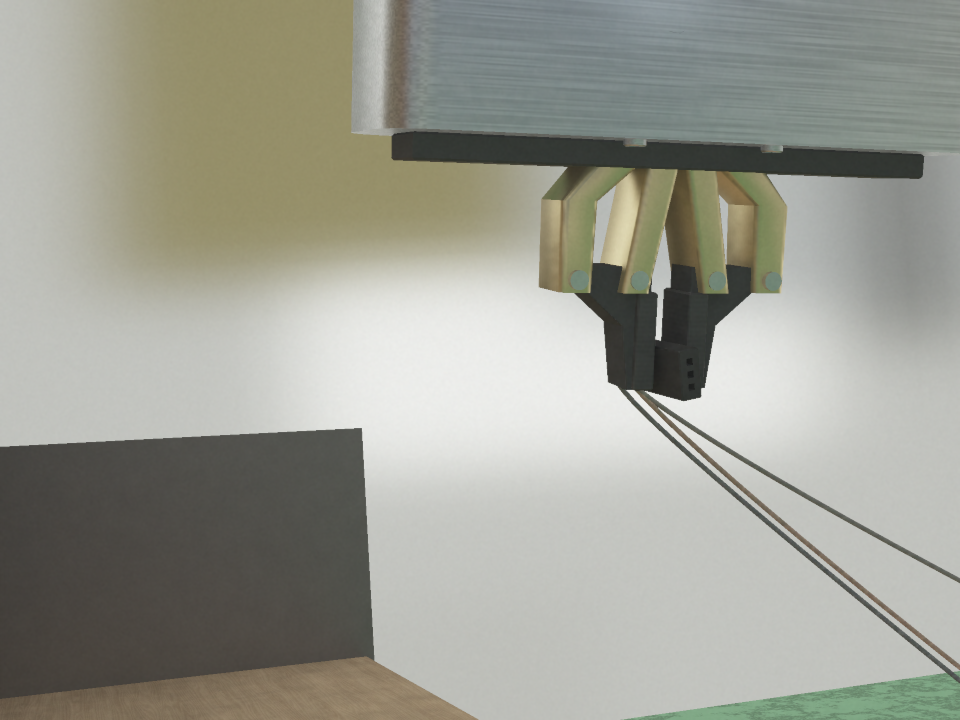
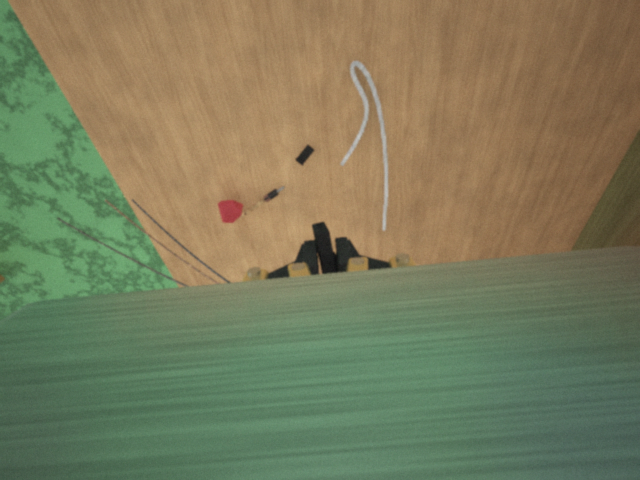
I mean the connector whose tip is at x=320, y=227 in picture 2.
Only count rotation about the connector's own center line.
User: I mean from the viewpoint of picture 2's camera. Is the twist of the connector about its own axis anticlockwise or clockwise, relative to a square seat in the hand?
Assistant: anticlockwise
